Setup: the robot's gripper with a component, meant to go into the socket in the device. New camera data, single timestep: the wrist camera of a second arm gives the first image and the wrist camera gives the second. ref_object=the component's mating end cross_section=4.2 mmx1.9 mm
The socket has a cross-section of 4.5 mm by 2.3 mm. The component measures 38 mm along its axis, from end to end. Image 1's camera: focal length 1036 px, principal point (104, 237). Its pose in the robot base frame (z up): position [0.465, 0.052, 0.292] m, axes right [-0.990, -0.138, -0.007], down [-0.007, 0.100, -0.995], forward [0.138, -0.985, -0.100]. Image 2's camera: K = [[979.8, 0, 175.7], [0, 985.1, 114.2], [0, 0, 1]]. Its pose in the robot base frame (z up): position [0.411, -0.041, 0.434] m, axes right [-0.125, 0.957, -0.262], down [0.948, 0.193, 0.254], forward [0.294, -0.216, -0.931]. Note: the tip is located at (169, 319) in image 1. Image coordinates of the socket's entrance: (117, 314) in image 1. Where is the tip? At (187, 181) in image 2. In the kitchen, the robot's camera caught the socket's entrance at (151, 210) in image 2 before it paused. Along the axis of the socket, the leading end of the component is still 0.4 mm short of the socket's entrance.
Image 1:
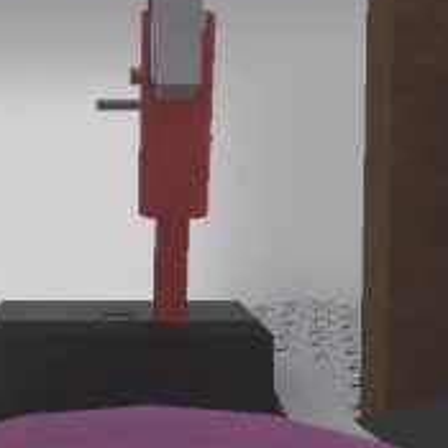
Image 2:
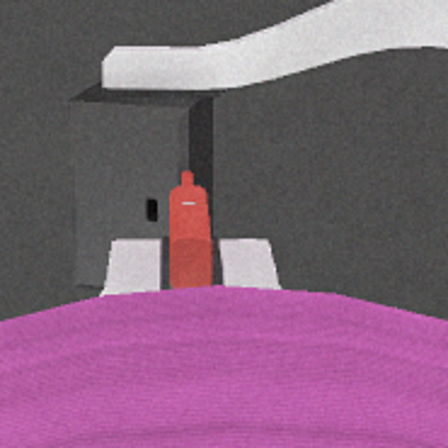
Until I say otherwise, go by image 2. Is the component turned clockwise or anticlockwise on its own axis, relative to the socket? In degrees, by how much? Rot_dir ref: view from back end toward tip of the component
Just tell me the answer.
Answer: 0 degrees

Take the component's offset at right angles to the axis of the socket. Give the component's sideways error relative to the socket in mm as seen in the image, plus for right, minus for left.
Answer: +7.0 mm

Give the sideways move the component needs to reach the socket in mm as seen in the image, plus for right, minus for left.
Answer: -7.0 mm

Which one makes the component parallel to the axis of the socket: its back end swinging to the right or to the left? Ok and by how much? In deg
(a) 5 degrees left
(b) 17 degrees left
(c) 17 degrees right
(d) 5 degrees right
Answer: b

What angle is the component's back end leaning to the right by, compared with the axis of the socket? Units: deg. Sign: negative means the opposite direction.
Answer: 17

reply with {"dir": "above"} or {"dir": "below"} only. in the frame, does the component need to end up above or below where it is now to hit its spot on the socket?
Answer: {"dir": "below"}

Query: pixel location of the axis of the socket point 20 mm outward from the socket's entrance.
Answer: (114, 250)

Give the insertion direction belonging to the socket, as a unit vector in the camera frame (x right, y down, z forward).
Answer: [0.30, -0.25, 0.92]

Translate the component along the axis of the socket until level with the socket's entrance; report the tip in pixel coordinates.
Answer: (187, 181)

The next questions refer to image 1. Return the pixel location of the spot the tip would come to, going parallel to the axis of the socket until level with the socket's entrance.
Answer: (169, 322)
